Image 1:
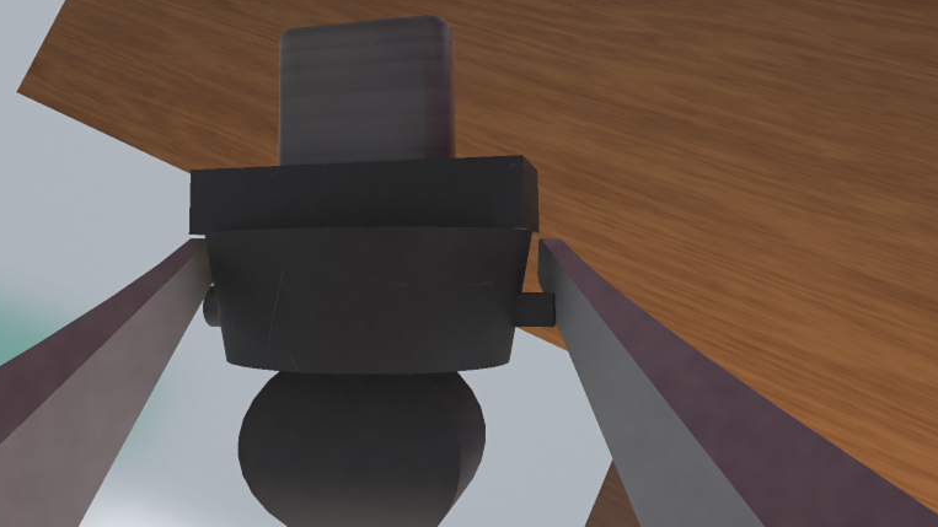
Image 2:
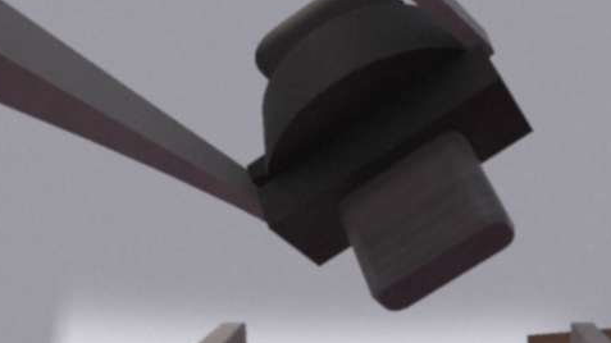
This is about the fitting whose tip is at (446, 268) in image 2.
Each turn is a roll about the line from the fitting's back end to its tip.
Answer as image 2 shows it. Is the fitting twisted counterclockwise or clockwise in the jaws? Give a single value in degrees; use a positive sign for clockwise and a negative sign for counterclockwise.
16

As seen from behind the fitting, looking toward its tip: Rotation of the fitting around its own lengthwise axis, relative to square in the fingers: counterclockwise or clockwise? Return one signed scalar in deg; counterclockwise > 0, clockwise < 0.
16

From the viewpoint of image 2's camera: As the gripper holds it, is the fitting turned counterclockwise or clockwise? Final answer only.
Clockwise
